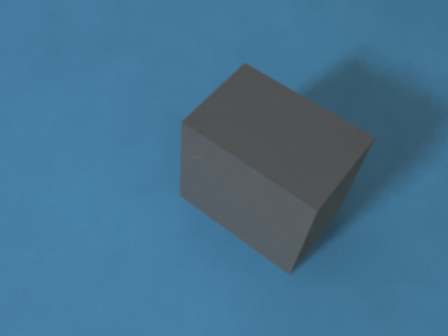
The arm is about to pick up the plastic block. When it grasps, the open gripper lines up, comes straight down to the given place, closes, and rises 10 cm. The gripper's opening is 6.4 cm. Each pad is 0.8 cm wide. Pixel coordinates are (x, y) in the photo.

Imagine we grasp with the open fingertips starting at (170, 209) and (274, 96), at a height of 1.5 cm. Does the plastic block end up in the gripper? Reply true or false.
true
